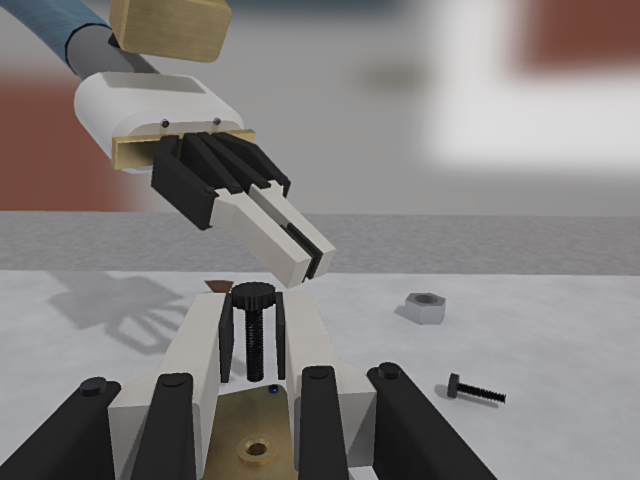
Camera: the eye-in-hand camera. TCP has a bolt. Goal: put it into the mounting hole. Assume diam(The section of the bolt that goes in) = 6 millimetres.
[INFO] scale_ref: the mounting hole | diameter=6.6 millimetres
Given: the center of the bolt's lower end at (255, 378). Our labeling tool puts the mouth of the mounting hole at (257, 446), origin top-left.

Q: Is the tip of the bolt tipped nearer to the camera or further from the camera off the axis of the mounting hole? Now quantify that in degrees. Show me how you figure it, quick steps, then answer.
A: Tip at (255, 378)
30 mm back along its center line: (253, 294)
If it were straight, that would be at (252, 294)
The difference has a component of 0.0 px nearer to the camera
At about 1.09 px/mm, that's 0.0 / 1.09 = 0.0 mm
Its tail end leans asin(0.0 / 30) = 0° that way
=> 0 degrees
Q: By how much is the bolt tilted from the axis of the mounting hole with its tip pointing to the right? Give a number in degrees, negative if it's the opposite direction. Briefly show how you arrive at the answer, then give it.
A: Tip at (255, 378)
30 mm back along its center line: (253, 294)
If it were straight, that would be at (252, 294)
The difference has a component of 0.6 px to the right
At about 3.13 px/mm, that's 0.6 / 3.13 = 0.2 mm
Its tail end leans asin(0.2 / 30) = 0° that way
=> 0
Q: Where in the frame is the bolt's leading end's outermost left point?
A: (246, 378)
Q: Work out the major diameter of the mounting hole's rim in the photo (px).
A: 19
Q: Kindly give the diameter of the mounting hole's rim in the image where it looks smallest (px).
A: 13
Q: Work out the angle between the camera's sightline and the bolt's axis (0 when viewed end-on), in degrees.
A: 59
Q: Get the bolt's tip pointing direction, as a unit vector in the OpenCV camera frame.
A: [-0.02, 0.97, 0.23]
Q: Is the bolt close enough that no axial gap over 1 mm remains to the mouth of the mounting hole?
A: No
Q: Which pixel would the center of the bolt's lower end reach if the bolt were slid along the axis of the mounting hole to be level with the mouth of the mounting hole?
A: (257, 446)
